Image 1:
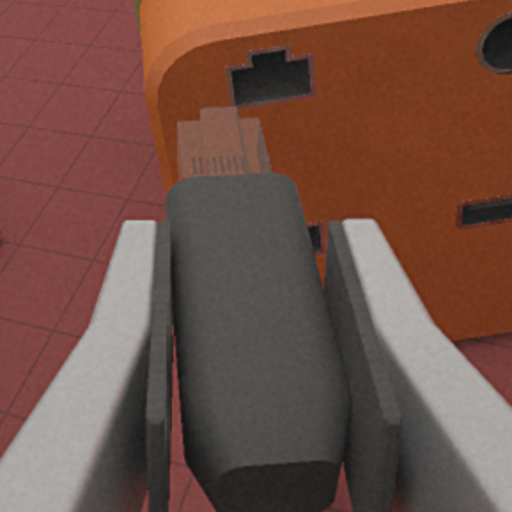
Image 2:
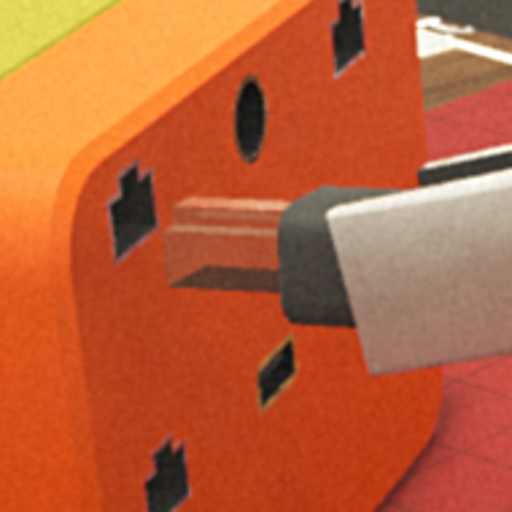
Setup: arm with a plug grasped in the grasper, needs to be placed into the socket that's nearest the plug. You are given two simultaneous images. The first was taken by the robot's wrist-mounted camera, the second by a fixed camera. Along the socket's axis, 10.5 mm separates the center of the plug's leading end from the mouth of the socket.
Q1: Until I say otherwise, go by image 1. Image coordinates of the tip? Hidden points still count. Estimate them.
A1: [217, 136]
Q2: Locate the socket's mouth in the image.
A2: [271, 82]
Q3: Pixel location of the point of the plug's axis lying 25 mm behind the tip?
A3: [240, 272]
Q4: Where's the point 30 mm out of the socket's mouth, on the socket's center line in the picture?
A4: [310, 225]
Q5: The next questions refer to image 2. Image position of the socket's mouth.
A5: [133, 215]
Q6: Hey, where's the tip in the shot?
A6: [183, 248]
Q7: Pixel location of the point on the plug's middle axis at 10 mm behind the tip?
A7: [263, 252]
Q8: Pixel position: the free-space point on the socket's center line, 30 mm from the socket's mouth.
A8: [369, 227]
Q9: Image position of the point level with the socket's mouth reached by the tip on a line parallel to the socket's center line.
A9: [100, 243]
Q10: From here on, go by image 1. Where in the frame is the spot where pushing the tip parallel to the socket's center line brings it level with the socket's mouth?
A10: [209, 92]
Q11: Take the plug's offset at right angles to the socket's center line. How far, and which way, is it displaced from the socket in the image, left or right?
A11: 9.5 mm left
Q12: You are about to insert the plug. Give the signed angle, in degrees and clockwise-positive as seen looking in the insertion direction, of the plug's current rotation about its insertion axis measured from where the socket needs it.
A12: +8°
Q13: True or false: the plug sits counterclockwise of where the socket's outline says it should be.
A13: False.
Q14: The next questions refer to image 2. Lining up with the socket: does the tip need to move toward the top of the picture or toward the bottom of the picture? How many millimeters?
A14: up, 3.5 mm
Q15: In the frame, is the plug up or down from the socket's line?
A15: It's down from the line in the frame.
